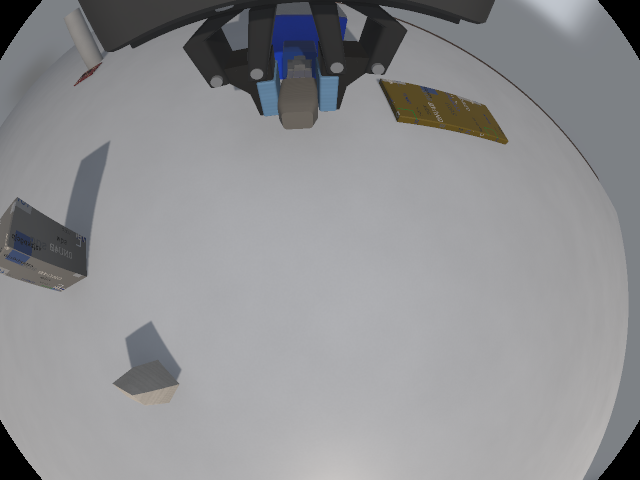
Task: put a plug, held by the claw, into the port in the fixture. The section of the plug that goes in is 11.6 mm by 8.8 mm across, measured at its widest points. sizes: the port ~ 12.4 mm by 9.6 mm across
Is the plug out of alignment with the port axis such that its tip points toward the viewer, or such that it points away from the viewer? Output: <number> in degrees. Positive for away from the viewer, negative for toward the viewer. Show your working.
Tip at (300, 73)
30 mm back along its center line: (298, 105)
If it were straight, that would be at (302, 108)
The difference has a component of 3.2 px toward the viewer
At about 1.83 px/mm, that's 3.2 / 1.83 = 1.7 mm
Its rear end leans asin(1.7 / 30) = 3° that way, so its tip points away from the viewer
Answer: 3
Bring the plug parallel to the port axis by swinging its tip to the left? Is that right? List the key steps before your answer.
Tip at (300, 73)
30 mm back along its center line: (298, 105)
If it were straight, that would be at (302, 108)
The difference has a component of 4.2 px to the left
At about 2.45 px/mm, that's 4.2 / 2.45 = 1.7 mm
Its rear end leans asin(1.7 / 30) = 3° that way, so its tip points to the right
Answer: yes
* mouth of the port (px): (299, 65)
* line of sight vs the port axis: 28 deg
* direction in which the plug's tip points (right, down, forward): [-0.03, -0.93, 0.37]
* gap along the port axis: 8.1 mm
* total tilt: 5 deg
